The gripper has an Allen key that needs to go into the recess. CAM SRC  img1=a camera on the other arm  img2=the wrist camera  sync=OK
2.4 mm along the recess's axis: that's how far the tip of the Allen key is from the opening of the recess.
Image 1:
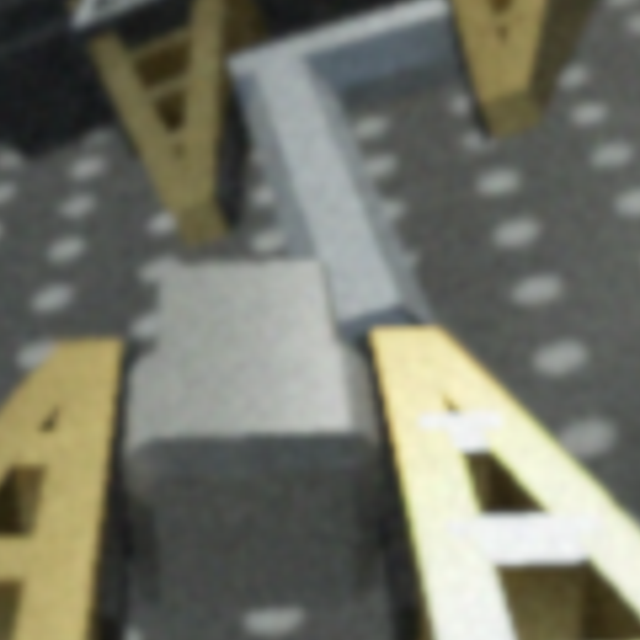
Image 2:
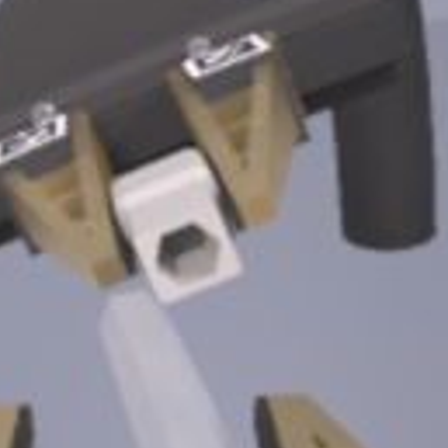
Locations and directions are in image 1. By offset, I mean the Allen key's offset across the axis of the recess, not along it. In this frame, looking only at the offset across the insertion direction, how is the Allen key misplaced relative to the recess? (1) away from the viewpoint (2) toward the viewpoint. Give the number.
1

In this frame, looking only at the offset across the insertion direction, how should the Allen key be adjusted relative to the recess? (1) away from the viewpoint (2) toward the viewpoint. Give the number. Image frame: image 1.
2

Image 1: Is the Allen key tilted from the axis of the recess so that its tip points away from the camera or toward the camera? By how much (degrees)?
away, 1.1°

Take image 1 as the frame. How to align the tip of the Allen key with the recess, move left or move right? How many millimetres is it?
left, 9.9 mm

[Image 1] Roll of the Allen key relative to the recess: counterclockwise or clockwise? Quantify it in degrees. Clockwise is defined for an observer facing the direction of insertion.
clockwise, 14.3°

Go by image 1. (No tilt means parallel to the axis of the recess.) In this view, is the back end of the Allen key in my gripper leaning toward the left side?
Yes

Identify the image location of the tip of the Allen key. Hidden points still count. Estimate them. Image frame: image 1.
[383, 358]

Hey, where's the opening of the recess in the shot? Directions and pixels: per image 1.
[246, 328]

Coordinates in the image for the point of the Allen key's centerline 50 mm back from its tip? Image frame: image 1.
[289, 103]

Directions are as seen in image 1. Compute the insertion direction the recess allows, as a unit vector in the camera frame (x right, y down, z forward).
[0.00, 0.57, -0.82]

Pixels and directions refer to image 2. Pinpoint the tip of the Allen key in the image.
[131, 319]

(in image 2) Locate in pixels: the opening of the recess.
[188, 255]

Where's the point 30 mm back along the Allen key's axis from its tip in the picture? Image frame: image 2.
[175, 421]

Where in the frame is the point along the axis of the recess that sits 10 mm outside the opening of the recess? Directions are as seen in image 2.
[198, 283]

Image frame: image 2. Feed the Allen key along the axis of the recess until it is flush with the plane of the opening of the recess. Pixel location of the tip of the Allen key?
[130, 312]

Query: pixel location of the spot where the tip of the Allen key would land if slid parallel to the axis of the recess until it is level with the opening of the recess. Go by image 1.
[386, 374]
